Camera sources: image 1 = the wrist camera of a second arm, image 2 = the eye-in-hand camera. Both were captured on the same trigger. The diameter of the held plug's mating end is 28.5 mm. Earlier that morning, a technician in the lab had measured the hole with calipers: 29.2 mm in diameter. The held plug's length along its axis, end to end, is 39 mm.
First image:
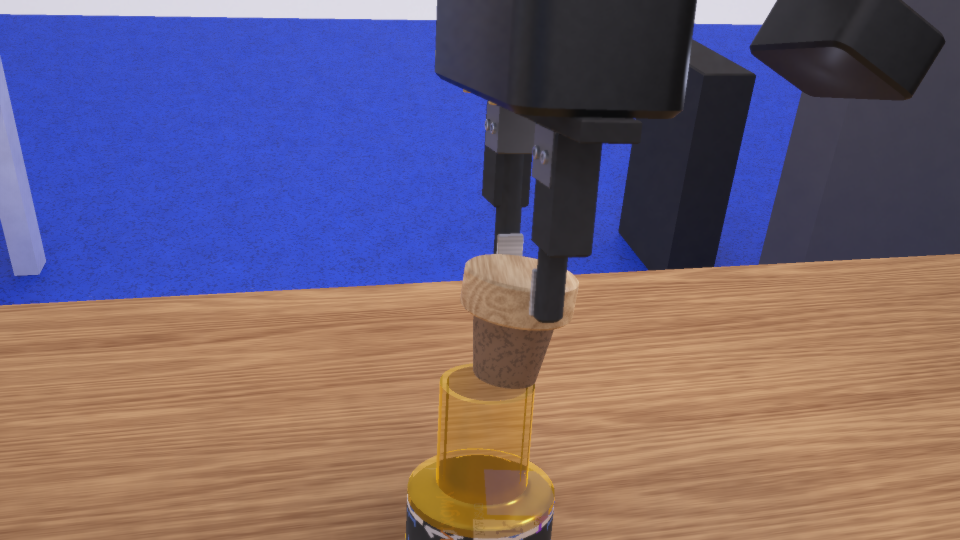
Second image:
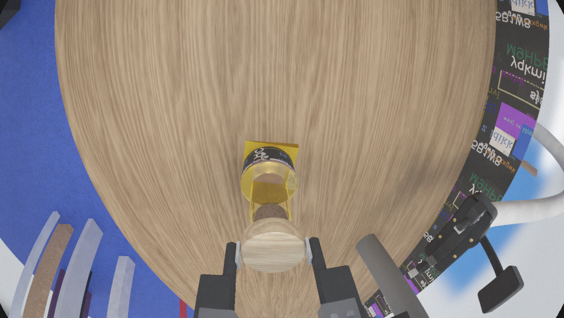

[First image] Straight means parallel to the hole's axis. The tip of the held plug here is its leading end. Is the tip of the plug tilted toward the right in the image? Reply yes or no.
no
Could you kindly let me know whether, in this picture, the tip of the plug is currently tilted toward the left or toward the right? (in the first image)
The tip is tilted toward the left.
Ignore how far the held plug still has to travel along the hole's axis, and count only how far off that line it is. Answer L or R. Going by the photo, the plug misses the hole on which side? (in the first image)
R
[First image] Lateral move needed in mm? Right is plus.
-6 mm
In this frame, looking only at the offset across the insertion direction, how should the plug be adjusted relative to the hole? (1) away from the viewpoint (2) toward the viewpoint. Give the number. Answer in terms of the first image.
2
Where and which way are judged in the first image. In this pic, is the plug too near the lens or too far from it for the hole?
Too far
